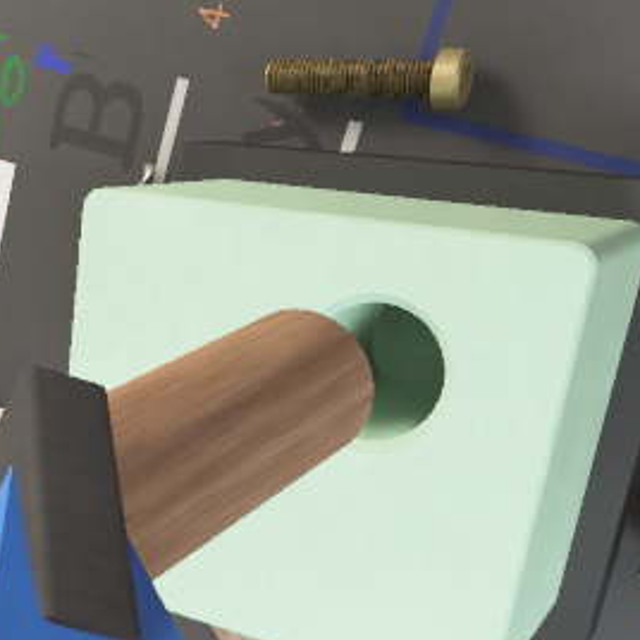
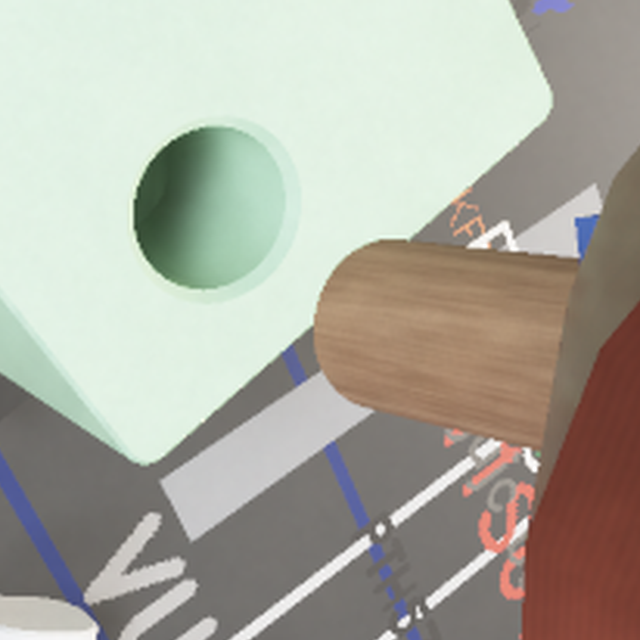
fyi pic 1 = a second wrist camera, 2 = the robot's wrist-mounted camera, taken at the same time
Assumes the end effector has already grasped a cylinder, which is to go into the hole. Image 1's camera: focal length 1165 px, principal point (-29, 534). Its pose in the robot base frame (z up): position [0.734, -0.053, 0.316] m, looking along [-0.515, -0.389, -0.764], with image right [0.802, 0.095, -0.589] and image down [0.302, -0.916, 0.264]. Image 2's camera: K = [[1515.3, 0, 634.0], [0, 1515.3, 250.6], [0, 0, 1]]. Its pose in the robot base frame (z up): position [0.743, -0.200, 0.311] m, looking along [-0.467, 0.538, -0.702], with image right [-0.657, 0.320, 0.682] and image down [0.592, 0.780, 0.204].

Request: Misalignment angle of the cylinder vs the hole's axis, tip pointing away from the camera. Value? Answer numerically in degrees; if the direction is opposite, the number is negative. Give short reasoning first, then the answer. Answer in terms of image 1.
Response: If it were straight, the cylinder would be seen about 23° from end-on
It's seen about 31° from end-on
Its rear end leans 31 - 23 = 8° farther from the camera, so its tip points closer to the camera
Answer: -8
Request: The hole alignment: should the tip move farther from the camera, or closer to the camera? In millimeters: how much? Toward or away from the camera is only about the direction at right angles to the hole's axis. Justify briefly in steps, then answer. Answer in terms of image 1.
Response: Image 1: tip at (299, 384), hole at (369, 374)
Image 2: tip at (388, 324), hole at (217, 210)
Let g be the gap along the axis, d the offset away from image 1's camera, and s the offset downward in image 1
s ≈ -3.3 mm
In image 1 it looks 9.4 mm out along the axis: 0.34 g + 0.94 d + 0.02 s = 9.4
In image 2 it looks 25.7 mm out along the axis: 0.51 g - 0.04 d - 0.86 s = 25.7
Solving: g = 44.4 mm, d = -6.0 mm
Answer: 6.0 mm farther
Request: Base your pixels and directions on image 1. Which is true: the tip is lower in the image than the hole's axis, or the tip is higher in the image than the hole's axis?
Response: higher
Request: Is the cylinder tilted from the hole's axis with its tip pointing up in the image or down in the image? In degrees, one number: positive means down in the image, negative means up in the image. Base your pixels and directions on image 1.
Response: -3
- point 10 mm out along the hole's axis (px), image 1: (350, 383)
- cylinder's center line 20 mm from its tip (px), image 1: (232, 423)
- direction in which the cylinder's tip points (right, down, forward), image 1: [0.65, -0.36, 0.67]
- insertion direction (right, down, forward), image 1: [0.59, -0.26, 0.76]
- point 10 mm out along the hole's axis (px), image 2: (251, 223)
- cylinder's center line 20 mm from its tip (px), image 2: (479, 340)
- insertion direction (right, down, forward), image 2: [-0.68, -0.20, 0.70]
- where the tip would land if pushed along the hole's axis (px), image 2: (222, 254)
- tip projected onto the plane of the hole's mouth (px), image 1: (393, 343)
